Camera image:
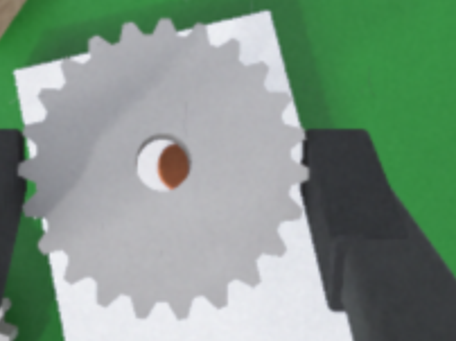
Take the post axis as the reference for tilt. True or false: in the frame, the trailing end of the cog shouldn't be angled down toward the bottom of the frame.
False
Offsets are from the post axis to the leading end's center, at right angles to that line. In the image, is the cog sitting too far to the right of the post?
No
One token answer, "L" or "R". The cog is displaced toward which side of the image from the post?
L
